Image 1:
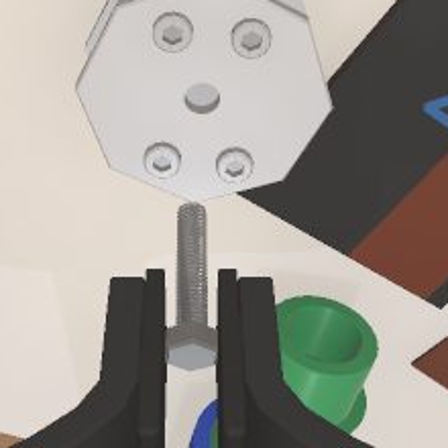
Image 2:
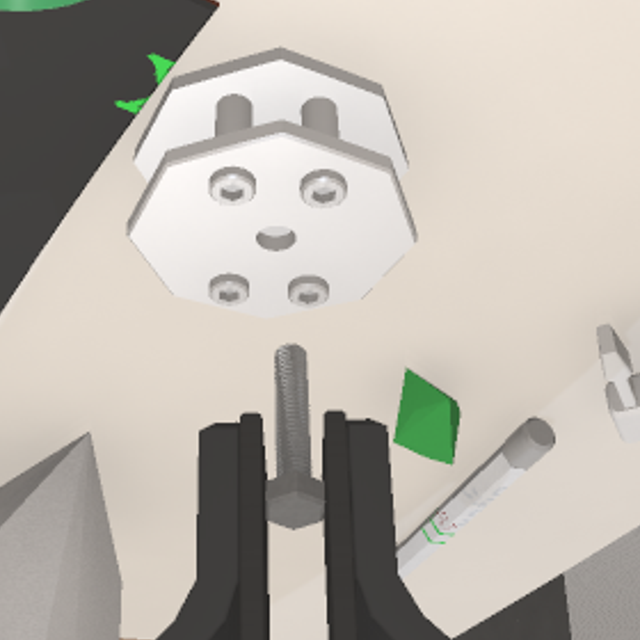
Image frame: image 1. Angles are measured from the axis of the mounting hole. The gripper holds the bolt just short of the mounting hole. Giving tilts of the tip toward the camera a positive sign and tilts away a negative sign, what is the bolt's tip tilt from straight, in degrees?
+11°

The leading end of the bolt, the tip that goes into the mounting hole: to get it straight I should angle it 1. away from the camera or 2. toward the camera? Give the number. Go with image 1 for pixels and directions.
1

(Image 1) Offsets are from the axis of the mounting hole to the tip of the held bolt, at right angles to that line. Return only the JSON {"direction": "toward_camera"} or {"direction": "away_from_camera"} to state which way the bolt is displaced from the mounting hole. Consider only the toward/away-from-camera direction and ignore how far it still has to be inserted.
{"direction": "away_from_camera"}

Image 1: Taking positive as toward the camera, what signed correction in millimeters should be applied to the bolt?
+5.0 mm

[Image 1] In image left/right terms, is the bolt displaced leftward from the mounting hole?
Yes

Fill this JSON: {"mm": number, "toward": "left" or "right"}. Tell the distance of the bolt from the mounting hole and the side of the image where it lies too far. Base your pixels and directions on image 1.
{"mm": 1.7, "toward": "left"}
